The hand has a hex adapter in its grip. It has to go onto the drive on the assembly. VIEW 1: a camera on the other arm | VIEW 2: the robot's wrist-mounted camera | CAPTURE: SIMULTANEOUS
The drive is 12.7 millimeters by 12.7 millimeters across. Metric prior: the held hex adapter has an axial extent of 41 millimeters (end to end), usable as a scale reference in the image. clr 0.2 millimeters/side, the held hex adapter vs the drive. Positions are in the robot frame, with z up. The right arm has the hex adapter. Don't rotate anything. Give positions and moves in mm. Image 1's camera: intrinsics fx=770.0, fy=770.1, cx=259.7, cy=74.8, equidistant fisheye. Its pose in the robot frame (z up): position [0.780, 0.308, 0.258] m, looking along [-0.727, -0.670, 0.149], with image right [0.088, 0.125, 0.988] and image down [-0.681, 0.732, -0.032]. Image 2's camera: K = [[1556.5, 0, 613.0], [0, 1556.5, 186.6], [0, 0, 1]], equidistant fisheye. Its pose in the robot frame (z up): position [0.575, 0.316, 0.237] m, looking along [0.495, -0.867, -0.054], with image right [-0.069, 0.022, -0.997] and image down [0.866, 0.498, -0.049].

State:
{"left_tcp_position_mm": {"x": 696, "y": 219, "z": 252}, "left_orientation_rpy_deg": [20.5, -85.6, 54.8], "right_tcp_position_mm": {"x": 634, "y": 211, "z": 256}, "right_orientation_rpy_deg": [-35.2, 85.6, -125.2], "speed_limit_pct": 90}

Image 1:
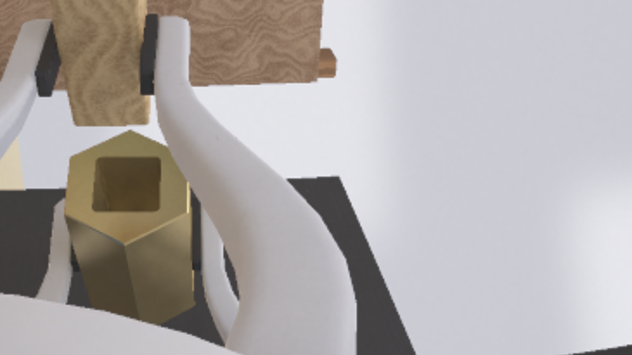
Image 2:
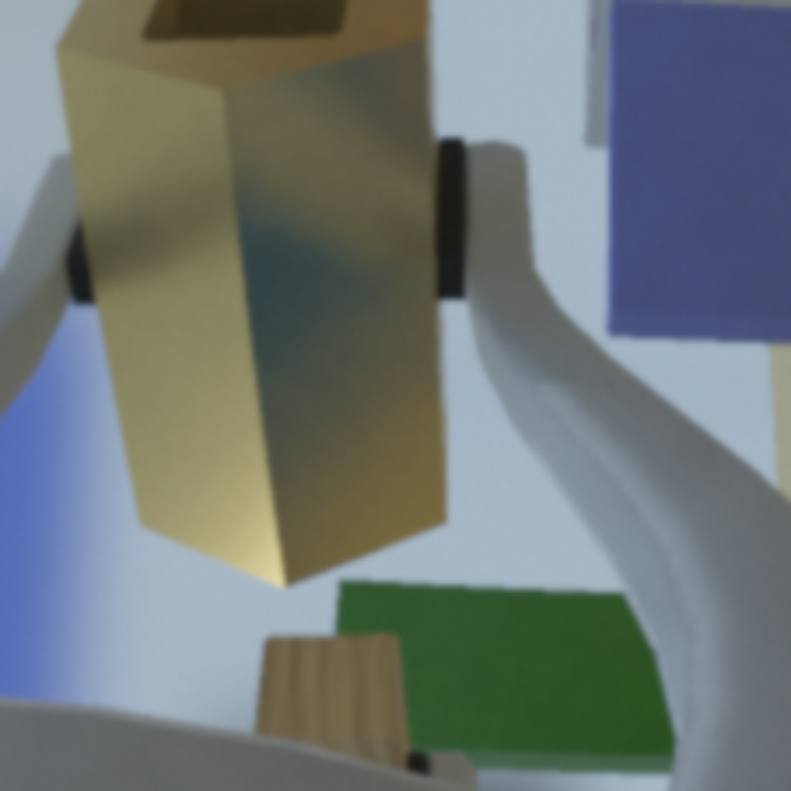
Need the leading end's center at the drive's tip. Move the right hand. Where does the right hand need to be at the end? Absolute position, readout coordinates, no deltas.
{"x": 660, "y": 211, "z": 255}
